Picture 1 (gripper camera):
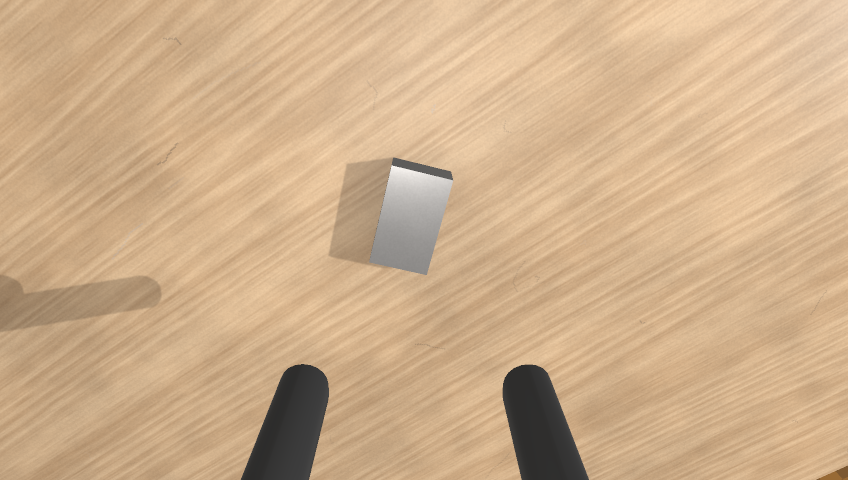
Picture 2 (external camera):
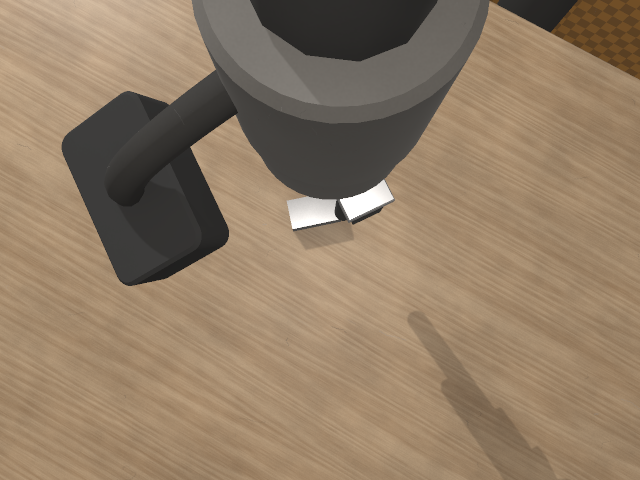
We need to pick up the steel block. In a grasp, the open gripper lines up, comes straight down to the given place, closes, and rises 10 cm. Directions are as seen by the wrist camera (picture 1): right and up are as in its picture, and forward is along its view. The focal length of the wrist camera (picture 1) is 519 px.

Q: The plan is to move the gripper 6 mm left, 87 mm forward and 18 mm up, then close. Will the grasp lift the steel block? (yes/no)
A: no
